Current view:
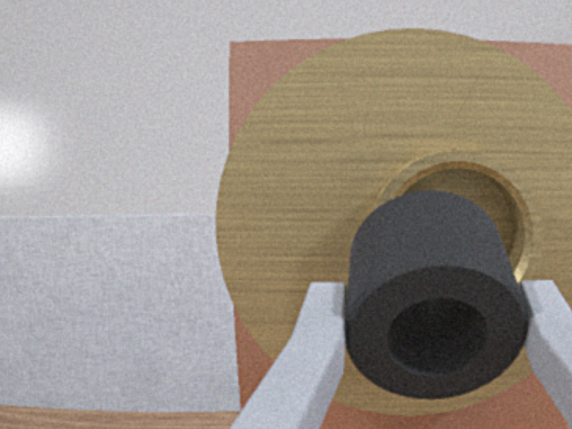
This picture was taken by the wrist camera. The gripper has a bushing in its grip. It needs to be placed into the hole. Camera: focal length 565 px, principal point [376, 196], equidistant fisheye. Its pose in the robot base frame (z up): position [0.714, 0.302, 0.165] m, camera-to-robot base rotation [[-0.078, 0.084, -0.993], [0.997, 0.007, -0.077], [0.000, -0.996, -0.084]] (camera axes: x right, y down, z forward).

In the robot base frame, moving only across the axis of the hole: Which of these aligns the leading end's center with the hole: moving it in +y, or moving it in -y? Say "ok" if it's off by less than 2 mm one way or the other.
+y
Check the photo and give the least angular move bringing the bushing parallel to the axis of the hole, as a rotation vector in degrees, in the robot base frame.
[2, -21, 0]
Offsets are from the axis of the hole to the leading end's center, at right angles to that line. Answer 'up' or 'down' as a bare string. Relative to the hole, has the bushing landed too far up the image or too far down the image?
down
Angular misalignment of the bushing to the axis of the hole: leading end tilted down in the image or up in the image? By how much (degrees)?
Up, 21°
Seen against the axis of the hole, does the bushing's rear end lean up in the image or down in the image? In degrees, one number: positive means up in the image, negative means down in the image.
-21
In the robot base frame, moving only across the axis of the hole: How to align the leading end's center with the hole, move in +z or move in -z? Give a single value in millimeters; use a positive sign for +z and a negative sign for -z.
2.6
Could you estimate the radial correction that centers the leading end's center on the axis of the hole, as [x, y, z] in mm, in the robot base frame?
[-0.7, 9.8, 2.6]
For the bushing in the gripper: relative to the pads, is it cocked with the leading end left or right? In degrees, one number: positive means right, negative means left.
0
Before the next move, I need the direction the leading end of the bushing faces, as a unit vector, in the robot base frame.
[-0.93, -0.07, 0.36]
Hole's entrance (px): [457, 239]
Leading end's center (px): [426, 259]
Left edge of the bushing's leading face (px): [349, 260]
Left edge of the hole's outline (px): [386, 240]
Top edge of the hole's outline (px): [458, 168]
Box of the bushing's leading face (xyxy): [350, 191, 502, 319]
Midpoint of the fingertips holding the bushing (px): [433, 301]
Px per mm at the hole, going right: 3.6
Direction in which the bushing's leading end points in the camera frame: [0.00, -0.43, 0.90]
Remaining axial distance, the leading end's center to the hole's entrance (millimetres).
Hard to tell when looking along the axis: roughly 10 to 26 mm. A side view would help.
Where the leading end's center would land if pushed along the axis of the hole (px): [422, 249]
